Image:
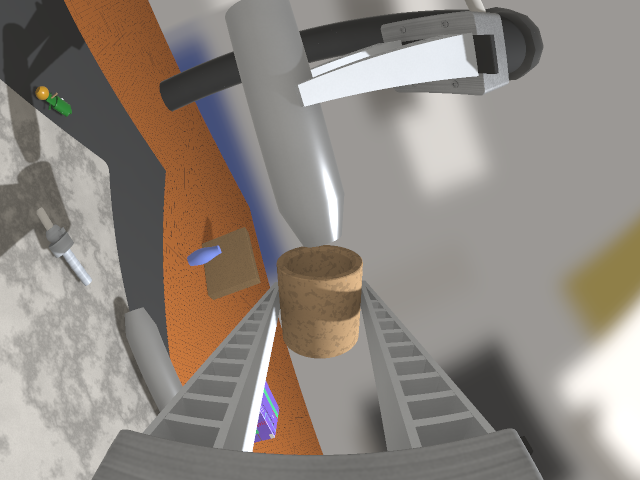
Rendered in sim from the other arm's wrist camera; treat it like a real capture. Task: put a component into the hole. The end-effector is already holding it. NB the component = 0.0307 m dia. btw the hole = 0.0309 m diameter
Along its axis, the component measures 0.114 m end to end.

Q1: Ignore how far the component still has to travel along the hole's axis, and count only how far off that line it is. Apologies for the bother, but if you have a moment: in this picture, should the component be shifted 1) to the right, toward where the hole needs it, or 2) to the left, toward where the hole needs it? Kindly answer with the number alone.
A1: 2

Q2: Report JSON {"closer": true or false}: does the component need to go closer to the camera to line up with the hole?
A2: {"closer": true}

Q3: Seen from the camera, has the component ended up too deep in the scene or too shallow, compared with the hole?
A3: Too deep

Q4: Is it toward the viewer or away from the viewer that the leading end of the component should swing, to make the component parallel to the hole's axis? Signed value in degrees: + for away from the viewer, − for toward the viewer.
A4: 4

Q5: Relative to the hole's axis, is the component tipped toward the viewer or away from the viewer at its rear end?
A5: away
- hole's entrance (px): [319, 260]
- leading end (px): [322, 239]
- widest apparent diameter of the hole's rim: 65 px
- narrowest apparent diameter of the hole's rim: 27 px
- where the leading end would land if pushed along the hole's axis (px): [322, 258]
